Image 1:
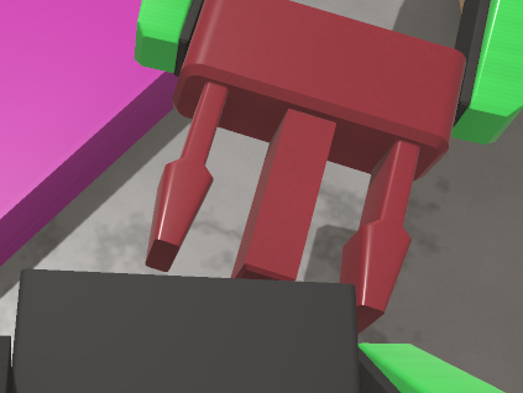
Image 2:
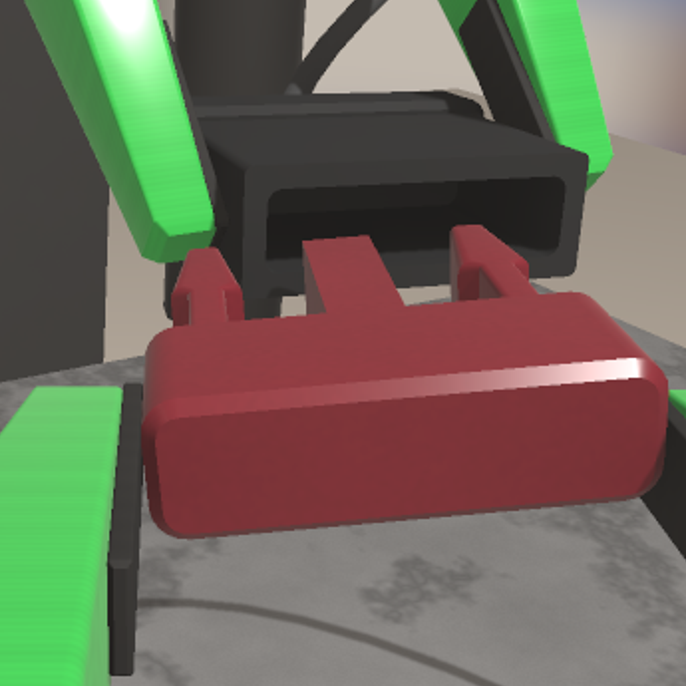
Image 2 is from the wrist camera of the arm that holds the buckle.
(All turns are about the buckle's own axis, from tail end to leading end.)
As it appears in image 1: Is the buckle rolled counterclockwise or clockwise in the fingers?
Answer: Clockwise

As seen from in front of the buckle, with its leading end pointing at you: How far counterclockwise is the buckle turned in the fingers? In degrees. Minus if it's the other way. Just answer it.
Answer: -5.8

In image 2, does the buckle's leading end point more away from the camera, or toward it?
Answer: Away
